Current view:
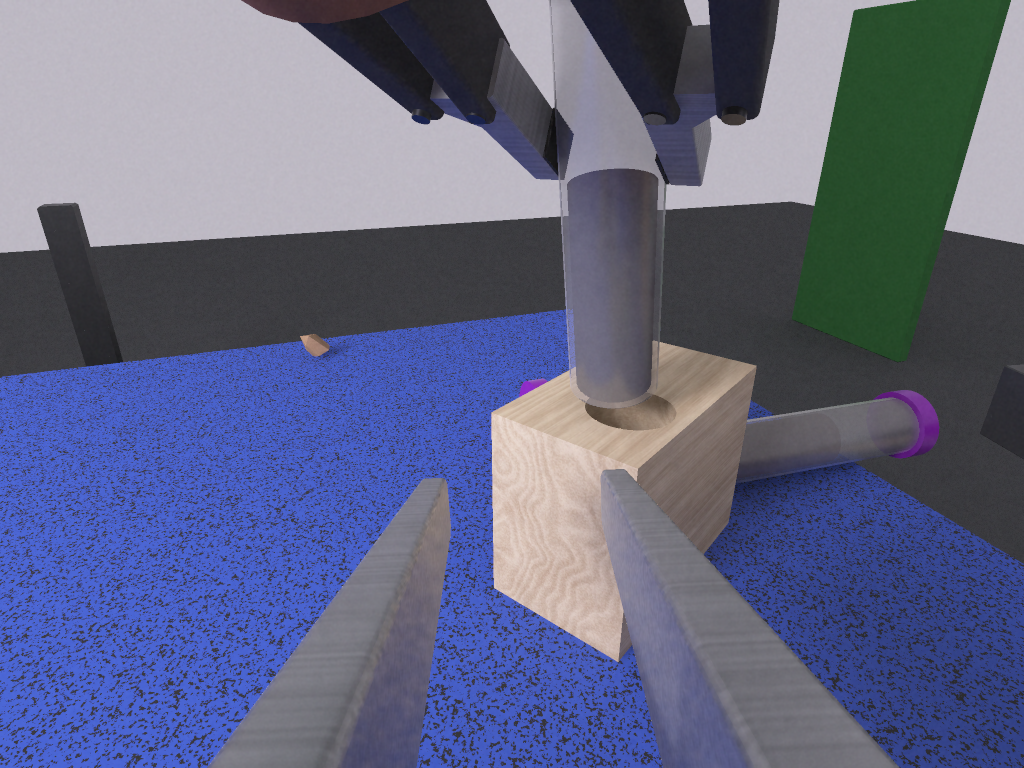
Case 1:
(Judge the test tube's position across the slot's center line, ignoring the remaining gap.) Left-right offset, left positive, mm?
6.1 mm

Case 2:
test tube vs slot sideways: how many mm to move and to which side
6.1 mm, right

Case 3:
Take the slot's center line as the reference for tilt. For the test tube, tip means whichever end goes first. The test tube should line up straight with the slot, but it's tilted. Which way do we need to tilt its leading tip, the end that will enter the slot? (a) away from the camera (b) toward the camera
b

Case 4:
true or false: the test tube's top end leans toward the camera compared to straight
true

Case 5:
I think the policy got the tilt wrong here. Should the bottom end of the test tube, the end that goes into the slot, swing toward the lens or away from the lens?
toward

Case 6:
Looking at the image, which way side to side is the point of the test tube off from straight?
Right
